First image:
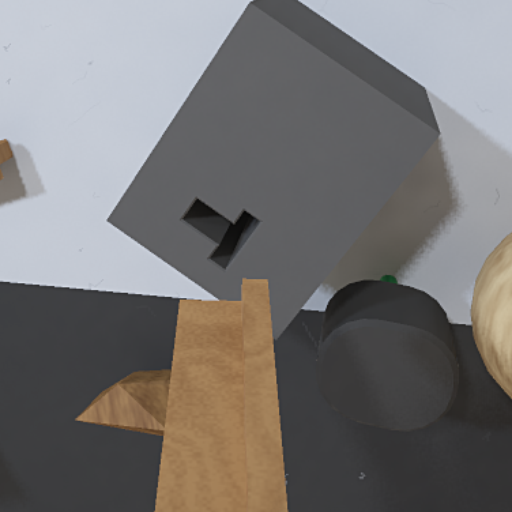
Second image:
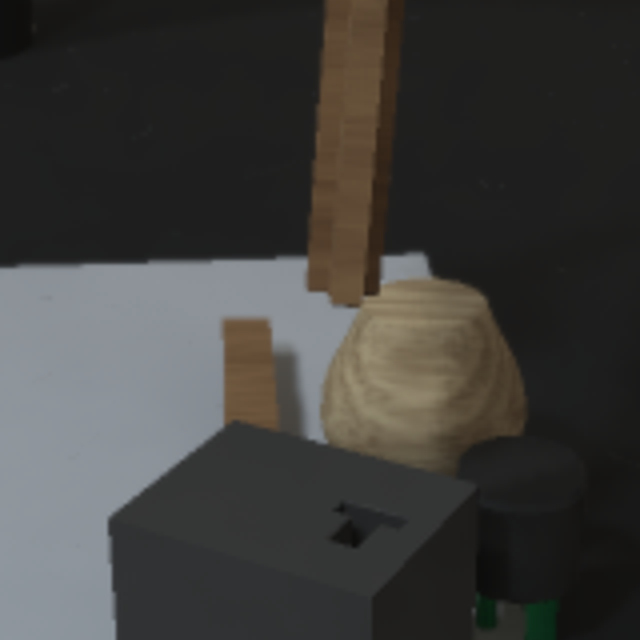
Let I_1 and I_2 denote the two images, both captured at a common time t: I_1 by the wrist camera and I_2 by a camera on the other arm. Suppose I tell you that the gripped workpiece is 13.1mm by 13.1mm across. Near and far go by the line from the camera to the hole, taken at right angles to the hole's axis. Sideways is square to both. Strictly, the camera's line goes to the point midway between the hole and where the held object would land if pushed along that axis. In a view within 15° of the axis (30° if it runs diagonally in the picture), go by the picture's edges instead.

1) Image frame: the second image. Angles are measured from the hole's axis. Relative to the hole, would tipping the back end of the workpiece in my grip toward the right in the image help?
No
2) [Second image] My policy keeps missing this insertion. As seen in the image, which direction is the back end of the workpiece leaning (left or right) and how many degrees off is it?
Right, 4 degrees
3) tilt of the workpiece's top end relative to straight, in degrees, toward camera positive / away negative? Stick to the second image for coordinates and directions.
-10°
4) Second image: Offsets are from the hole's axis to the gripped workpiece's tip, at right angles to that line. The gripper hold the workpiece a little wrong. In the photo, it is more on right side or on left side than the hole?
Left side
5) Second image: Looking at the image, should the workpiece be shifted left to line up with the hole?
No
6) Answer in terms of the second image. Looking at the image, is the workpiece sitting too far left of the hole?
Yes
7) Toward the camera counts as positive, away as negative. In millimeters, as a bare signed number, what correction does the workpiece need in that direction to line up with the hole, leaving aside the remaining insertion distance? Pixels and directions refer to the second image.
9.1
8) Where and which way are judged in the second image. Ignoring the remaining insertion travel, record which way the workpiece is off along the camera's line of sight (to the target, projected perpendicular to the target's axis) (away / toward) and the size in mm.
Away, 9.1 mm
